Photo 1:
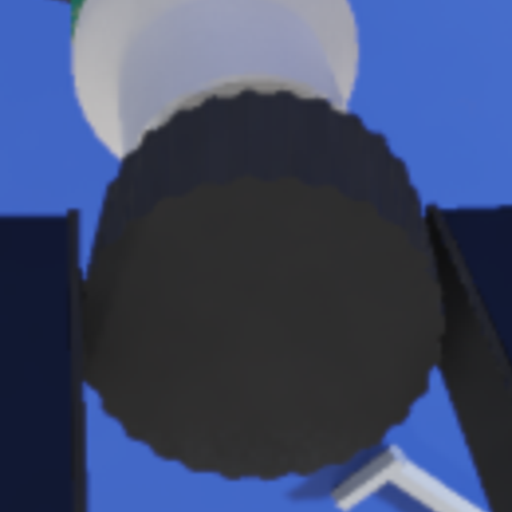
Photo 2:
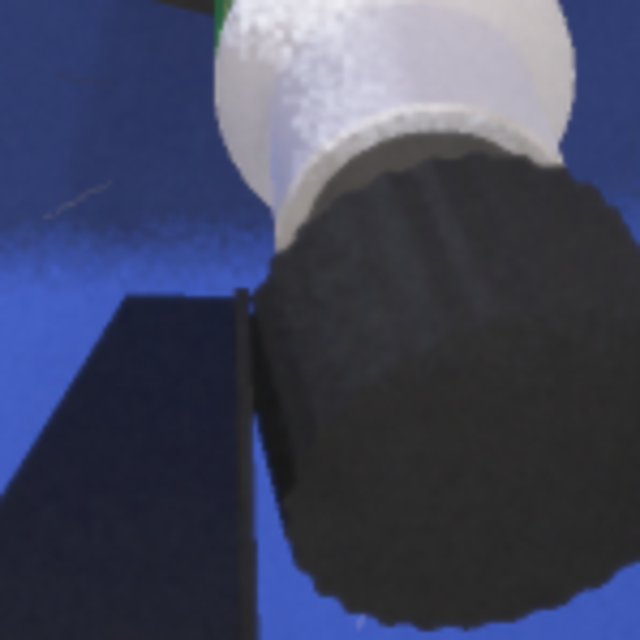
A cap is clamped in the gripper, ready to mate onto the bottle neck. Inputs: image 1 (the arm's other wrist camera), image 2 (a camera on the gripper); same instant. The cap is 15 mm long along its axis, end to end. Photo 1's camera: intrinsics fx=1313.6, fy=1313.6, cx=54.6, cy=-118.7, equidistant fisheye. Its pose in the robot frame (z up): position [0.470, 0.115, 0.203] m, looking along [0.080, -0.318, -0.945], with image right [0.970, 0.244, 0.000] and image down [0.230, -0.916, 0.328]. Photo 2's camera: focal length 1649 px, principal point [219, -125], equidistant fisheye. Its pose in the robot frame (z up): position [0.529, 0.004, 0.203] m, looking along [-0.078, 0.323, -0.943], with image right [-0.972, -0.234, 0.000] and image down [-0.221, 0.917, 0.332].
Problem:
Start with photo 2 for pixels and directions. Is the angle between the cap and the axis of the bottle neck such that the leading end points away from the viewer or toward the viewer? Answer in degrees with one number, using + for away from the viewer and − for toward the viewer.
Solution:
-7
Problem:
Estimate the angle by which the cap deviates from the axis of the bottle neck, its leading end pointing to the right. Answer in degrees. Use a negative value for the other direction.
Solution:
-7
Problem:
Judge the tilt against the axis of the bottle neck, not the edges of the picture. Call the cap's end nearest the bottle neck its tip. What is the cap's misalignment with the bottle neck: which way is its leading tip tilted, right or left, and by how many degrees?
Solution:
Left, 7 degrees
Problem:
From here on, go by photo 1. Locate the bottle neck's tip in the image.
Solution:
[246, 182]
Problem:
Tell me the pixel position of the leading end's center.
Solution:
[261, 238]
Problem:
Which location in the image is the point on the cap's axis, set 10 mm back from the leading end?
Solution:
[260, 303]
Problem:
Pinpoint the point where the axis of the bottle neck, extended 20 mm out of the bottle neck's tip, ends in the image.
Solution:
[280, 324]
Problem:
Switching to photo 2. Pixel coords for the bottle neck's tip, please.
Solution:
[428, 240]
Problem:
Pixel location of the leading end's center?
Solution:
[444, 321]
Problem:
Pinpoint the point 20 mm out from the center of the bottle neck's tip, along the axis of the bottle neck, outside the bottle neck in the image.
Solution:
[466, 419]
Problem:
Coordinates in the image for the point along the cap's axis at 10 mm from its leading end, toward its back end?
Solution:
[486, 426]
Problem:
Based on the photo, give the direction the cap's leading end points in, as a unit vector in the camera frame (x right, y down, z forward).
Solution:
[-0.15, -0.41, 0.90]
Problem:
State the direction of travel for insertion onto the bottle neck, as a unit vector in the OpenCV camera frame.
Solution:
[0.00, -0.33, 0.94]
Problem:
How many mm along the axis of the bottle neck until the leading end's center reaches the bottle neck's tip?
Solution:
9 mm
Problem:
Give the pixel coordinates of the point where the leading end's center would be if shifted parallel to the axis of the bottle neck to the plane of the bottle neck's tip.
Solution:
[428, 245]
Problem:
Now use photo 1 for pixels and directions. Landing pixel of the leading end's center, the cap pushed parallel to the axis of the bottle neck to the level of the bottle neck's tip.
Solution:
[246, 178]
